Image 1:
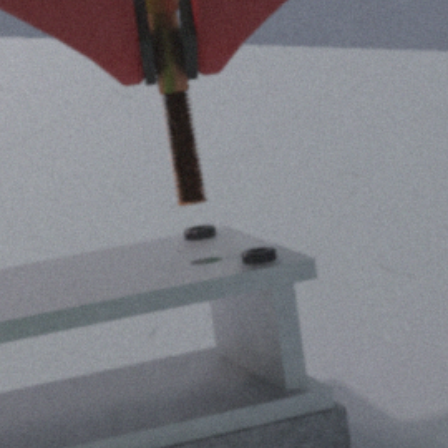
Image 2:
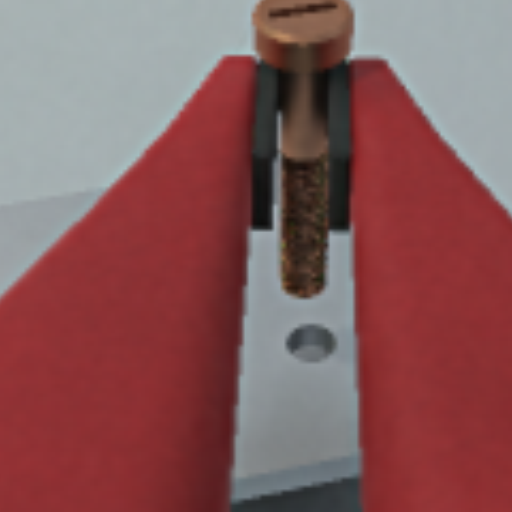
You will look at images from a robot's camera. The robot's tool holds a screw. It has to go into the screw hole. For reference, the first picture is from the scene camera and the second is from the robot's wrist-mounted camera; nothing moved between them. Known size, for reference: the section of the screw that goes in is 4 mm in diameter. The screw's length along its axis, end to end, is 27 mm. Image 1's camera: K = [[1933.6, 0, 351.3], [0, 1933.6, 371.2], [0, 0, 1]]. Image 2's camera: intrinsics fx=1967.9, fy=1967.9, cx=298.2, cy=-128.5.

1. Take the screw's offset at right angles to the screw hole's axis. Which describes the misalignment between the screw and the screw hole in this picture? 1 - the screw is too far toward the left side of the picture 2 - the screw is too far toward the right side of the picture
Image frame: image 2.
1
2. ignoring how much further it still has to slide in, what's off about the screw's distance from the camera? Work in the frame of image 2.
it's too close
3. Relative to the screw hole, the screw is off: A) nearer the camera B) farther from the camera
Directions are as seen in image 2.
A
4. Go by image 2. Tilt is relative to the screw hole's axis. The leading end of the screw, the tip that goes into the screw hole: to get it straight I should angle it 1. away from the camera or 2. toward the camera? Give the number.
1
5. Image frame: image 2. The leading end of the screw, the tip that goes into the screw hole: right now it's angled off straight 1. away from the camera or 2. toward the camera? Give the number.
2
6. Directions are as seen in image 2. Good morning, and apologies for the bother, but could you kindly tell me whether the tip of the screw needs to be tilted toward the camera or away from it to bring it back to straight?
Away
